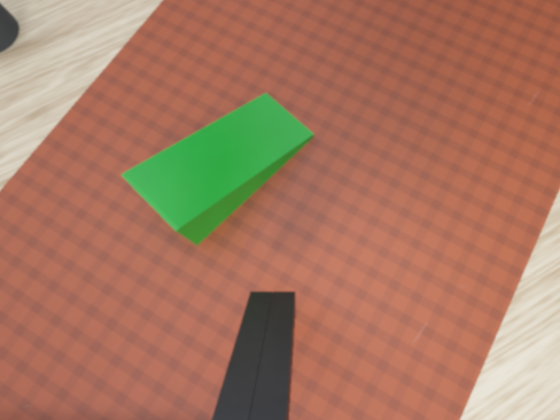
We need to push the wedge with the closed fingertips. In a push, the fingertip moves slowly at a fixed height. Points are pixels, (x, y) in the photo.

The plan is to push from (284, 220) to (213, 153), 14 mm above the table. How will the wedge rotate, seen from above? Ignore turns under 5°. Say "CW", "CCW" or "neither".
CCW
